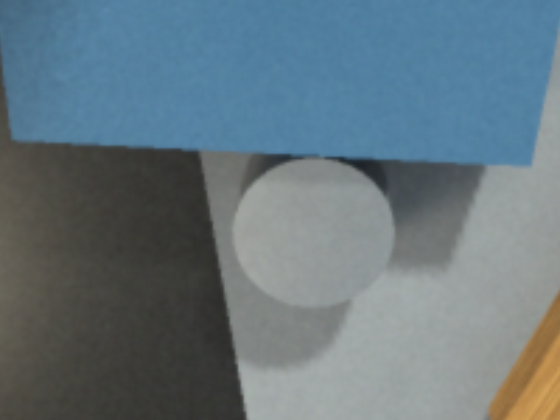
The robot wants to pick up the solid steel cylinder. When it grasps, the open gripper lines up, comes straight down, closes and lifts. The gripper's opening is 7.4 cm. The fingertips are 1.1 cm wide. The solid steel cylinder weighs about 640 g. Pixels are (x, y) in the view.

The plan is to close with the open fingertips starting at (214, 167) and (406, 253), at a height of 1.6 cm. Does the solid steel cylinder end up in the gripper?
Yes
